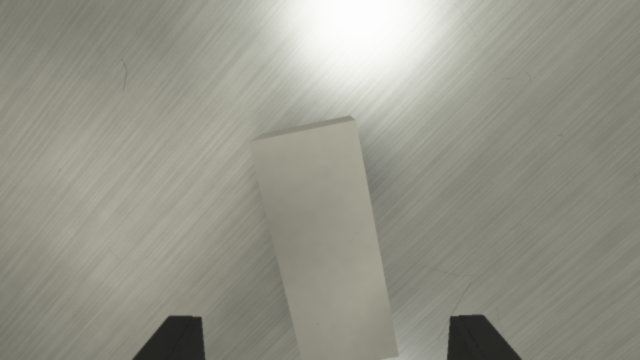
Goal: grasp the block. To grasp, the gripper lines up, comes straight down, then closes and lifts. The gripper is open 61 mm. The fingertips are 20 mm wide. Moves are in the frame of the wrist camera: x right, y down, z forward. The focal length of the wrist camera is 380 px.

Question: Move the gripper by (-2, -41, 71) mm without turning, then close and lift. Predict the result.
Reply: It's held firmly, and lifts cleanly.
